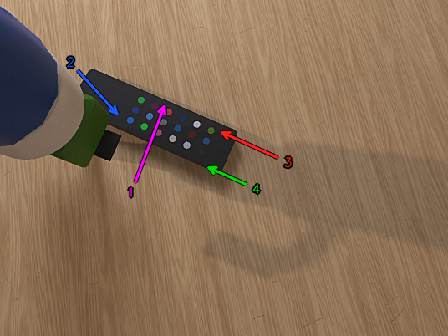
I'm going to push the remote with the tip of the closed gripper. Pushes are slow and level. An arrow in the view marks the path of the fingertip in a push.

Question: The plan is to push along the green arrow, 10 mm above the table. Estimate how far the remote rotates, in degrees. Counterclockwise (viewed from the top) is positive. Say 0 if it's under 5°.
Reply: 0
